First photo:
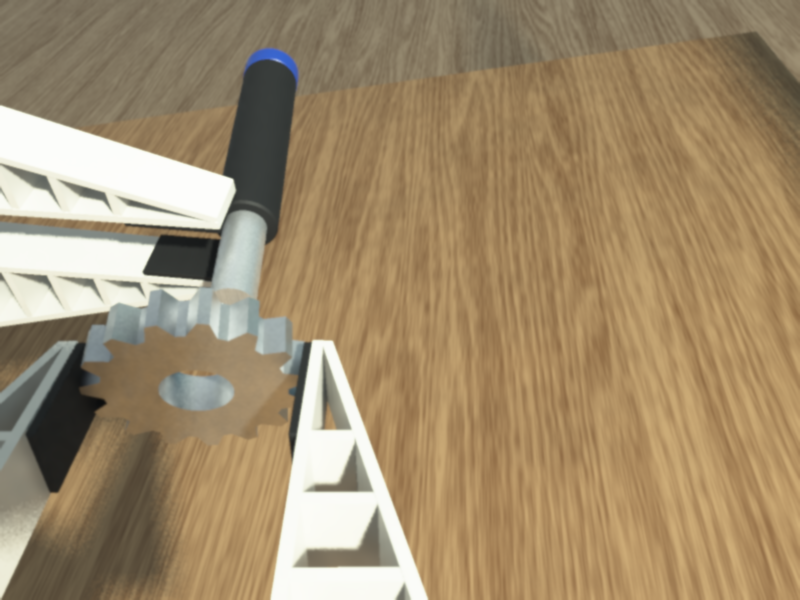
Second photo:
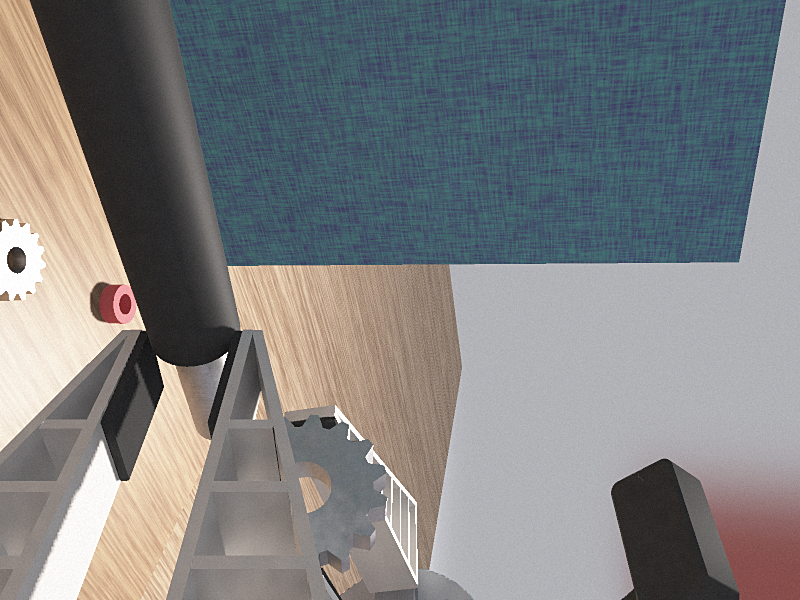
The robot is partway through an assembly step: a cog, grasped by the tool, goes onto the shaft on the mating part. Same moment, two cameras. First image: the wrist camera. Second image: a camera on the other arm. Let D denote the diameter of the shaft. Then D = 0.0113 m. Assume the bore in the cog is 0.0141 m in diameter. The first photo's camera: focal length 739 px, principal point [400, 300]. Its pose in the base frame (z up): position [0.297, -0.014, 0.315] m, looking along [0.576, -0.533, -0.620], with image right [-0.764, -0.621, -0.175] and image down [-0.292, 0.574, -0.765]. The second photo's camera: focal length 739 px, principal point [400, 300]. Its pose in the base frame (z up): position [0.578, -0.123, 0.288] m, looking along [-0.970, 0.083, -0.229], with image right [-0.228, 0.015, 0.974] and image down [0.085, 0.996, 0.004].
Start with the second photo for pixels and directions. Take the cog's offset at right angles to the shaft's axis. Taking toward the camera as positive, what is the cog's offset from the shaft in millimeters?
4.9 mm
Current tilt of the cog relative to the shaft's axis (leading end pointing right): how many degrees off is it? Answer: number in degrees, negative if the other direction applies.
1
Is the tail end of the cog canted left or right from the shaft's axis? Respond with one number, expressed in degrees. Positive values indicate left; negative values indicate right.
1
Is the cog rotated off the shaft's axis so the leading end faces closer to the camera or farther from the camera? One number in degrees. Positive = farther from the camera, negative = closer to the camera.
-5
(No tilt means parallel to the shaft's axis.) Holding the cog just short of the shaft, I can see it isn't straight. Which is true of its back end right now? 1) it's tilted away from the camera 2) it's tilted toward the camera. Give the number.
1
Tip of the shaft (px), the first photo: [232, 304]
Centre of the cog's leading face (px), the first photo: [200, 356]
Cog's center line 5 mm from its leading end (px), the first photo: [198, 377]
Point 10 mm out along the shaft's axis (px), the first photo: [226, 336]
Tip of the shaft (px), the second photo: [220, 419]
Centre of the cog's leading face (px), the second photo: [303, 486]
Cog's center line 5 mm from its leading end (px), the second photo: [304, 496]
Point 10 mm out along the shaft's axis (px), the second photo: [228, 445]
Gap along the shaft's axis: 28.0 mm
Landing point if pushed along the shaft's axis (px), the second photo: [291, 419]
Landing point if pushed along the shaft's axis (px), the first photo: [219, 257]
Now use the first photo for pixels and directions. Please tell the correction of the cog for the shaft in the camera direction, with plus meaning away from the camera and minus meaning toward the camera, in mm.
+15.1 mm
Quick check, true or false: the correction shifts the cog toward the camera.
False
